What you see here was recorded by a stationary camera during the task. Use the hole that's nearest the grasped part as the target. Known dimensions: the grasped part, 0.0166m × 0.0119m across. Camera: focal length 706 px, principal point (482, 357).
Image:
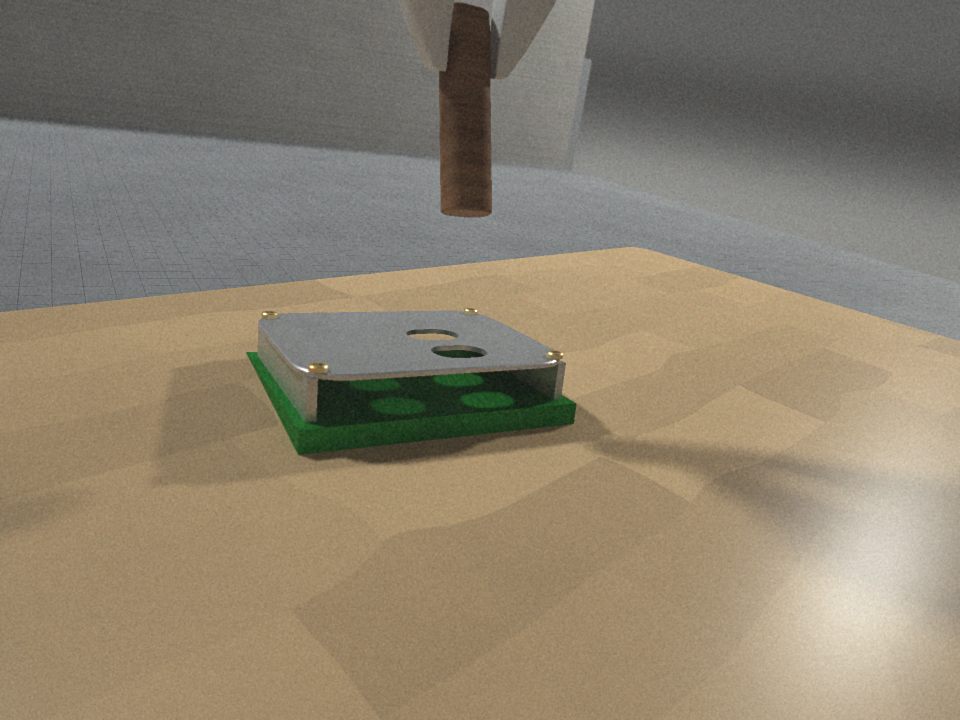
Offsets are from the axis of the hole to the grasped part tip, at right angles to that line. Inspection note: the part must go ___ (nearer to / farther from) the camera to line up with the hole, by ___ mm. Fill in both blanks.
Nearer to, 3 mm
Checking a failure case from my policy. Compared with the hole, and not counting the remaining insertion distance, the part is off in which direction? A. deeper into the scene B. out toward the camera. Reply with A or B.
A
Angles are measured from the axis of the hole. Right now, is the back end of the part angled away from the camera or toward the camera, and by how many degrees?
Away from the camera, 16 degrees
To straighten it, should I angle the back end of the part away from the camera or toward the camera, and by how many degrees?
Toward the camera, 16 degrees
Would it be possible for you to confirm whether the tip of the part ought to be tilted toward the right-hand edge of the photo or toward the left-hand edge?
It ought to be tilted toward the left-hand edge.
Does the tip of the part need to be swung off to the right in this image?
No.
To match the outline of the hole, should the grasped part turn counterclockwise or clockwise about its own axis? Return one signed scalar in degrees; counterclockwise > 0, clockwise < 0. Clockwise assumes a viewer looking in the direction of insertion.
0
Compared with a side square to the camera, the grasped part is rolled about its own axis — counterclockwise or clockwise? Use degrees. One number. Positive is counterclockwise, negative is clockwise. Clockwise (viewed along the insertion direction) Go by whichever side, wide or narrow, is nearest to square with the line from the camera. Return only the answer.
28
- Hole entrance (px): (459, 351)
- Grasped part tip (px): (466, 213)
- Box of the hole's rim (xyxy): [430, 345, 487, 358]
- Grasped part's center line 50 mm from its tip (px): (464, 52)
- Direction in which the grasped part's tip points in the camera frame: [0.01, 1.00, 0.00]
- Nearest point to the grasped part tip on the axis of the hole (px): (472, 215)
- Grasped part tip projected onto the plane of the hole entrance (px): (454, 348)
